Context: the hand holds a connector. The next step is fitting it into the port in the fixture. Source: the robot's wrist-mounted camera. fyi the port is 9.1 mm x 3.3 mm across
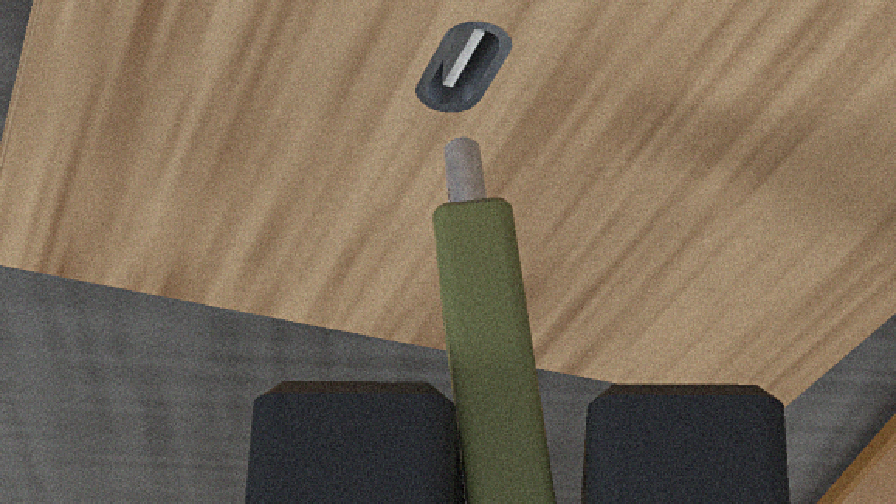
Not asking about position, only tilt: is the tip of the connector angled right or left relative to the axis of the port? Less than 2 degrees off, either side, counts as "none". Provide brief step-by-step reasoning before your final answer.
Tip at (462, 168)
20 mm back along its center line: (497, 424)
If it were straight, that would be at (459, 420)
The difference has a component of 38.2 px right
At about 15.29 px/mm, that's 38.2 / 15.29 = 2.5 mm
Its tail end leans asin(2.5 / 20) = 7° that way, so its tip points left
Final answer: Left
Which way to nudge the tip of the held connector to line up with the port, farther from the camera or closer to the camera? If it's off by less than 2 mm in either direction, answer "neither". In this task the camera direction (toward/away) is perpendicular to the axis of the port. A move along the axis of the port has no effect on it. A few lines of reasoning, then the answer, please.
Tip at (462, 168), port at (462, 68)
Gap along the axis ≈ 8.0 mm
Pushed straight in, it lands at (464, 78)
Its miss has a component of 9.9 px farther from the camera
Scale that way ≈ 8.75 px/mm
Offset = 9.9 / 8.75 = 1.1 mm
Final answer: neither
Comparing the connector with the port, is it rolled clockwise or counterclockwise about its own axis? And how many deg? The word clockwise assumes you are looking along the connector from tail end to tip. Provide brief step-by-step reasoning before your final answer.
Across its tip, its midline runs from (445, 170) to (480, 166)
Matched to the port, that would run from (446, 166) to (479, 170)
So it's rolled about 22° counterclockwise
Final answer: Counterclockwise, 22 degrees
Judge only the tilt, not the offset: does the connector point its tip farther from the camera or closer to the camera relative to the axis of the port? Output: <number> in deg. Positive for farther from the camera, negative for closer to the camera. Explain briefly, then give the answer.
If it were straight, the connector would be seen about 55° from end-on
It's seen about 57° from end-on
Its tail end leans 57 - 55 = 2° farther from the camera, so its tip points closer to the camera
Final answer: -2
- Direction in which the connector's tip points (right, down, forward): [-0.16, -0.90, 0.40]
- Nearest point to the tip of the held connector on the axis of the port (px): (461, 159)
